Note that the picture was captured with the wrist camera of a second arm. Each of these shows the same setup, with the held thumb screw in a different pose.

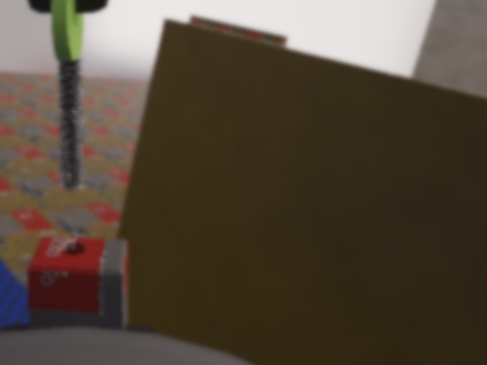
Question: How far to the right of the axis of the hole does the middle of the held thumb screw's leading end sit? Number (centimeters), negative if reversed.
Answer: 0.00
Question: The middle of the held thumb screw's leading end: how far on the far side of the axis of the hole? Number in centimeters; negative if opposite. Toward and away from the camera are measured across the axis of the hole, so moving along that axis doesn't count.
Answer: 0.00
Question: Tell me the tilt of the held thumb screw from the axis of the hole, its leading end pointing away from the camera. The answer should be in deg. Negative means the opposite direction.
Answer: 0
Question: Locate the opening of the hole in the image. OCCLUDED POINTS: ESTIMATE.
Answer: (73, 248)
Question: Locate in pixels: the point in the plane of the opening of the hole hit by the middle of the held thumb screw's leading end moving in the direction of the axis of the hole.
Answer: (73, 248)

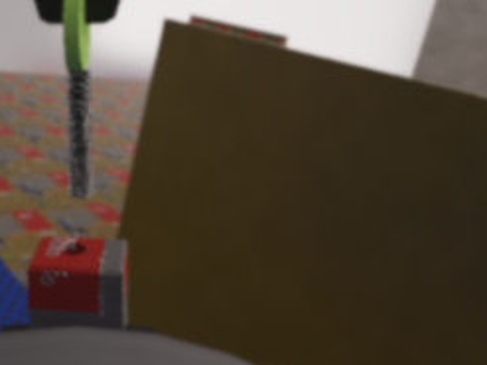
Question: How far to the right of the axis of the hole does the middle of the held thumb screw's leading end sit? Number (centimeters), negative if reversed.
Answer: +0.20
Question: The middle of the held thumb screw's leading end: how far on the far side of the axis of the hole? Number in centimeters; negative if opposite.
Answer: +0.09
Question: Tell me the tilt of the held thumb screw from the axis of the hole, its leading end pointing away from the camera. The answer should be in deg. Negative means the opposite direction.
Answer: 0
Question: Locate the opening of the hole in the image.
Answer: (73, 248)
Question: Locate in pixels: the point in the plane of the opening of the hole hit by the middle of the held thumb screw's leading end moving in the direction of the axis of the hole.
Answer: (81, 247)

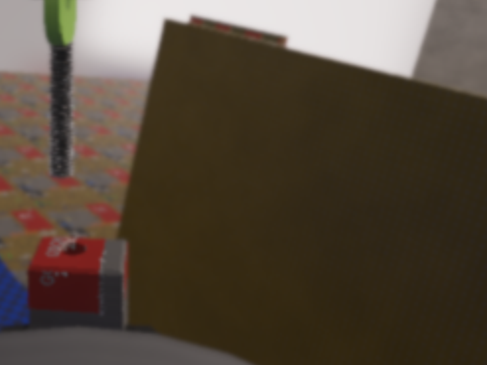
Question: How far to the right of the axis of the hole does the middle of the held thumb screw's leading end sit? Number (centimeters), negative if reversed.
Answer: -0.25
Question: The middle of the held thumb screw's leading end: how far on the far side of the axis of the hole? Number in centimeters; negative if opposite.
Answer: -0.21
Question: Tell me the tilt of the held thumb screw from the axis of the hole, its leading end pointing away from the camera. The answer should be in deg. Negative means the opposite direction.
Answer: -1
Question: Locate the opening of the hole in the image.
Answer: (73, 248)
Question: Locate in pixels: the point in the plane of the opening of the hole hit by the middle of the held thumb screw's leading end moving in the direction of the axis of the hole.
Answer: (62, 253)

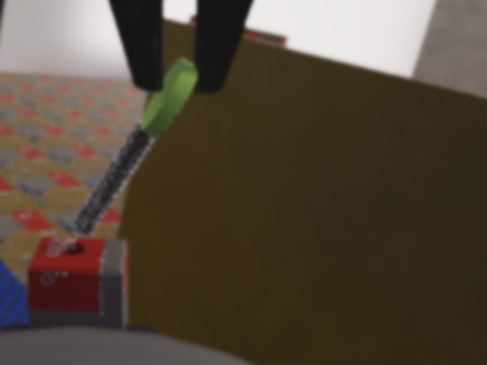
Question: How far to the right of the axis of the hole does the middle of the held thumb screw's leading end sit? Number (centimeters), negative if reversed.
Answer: +0.22
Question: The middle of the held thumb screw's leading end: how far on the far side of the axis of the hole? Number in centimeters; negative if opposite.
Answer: +0.23
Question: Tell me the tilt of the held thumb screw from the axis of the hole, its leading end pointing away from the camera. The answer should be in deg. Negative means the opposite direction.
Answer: +7
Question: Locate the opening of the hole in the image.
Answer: (73, 248)
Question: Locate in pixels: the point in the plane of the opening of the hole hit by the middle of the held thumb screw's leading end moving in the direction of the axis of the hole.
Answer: (82, 244)

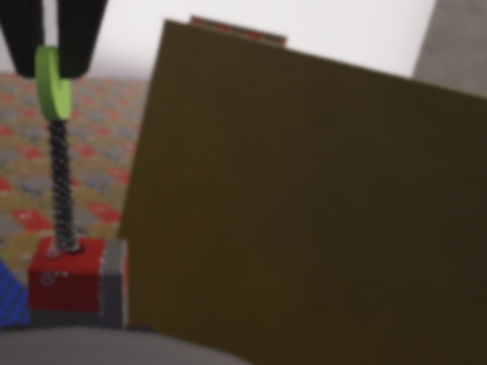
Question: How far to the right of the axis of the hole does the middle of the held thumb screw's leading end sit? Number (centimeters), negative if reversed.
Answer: -0.15
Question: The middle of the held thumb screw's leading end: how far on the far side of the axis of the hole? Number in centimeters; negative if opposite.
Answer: -0.43
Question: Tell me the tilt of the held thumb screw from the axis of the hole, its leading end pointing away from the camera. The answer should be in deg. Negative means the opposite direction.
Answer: -16
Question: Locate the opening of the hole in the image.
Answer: (73, 248)
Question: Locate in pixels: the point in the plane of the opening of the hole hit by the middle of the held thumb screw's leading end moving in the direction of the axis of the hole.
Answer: (67, 257)

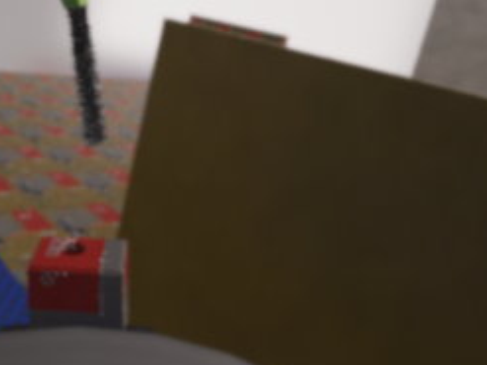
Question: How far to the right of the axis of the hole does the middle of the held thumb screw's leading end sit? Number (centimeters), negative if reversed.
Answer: +0.59
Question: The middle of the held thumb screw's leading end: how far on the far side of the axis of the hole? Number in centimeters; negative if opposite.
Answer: -0.51
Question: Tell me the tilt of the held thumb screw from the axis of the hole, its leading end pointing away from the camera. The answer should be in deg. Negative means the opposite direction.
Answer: -2
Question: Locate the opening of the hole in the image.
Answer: (73, 248)
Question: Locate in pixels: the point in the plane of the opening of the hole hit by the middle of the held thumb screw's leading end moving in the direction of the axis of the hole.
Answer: (97, 258)

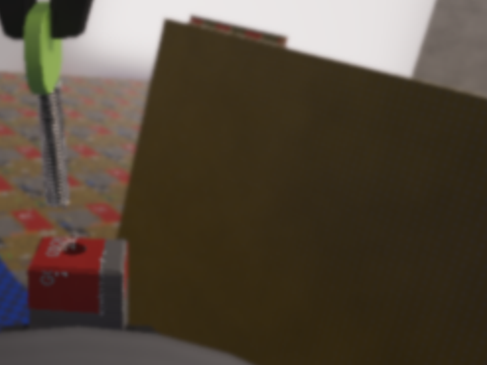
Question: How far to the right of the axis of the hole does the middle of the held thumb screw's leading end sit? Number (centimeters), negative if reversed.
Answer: -0.35
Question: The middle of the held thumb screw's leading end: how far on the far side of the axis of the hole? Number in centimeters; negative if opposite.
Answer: +0.12
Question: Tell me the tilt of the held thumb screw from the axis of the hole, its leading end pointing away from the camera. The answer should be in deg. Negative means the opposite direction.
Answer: +12
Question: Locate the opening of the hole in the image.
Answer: (73, 248)
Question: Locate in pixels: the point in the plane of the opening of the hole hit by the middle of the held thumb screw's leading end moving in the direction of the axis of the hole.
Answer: (58, 246)

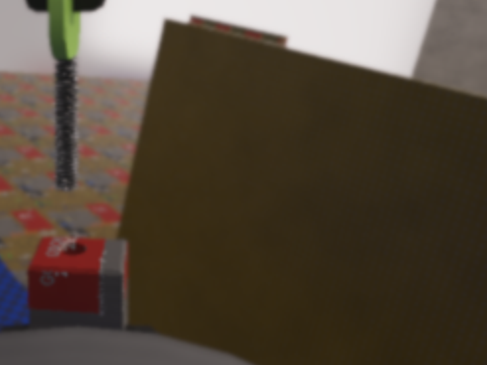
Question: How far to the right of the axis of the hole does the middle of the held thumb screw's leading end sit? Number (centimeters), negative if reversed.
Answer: -0.13
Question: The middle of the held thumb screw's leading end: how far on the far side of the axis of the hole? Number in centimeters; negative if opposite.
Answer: -0.17
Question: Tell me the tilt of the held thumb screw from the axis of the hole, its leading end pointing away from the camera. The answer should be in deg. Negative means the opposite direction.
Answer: -3
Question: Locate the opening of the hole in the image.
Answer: (73, 248)
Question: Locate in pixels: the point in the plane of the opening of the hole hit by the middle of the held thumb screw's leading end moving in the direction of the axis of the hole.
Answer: (67, 252)
